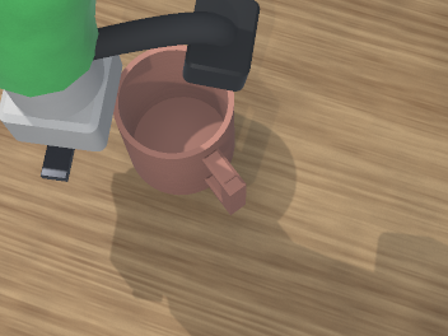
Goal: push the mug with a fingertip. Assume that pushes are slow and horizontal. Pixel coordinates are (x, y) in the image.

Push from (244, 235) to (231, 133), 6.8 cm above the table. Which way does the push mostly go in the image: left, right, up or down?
up

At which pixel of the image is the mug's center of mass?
(184, 133)

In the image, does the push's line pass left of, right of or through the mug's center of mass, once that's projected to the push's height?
Right of it

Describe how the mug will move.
It slides, and turns counterclockwise by about 25° (seen from above).
